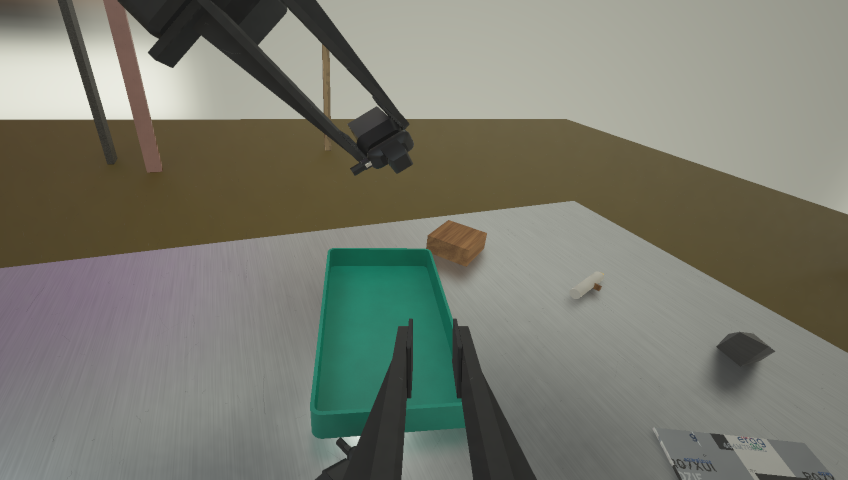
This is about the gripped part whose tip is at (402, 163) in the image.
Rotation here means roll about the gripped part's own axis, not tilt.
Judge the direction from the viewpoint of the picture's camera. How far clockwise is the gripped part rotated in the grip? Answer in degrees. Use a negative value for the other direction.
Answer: 15.4
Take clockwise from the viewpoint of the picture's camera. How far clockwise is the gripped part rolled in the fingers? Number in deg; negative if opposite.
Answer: 15.4
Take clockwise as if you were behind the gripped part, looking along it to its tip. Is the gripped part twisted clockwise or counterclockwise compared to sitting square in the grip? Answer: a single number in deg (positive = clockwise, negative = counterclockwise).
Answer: -15.4
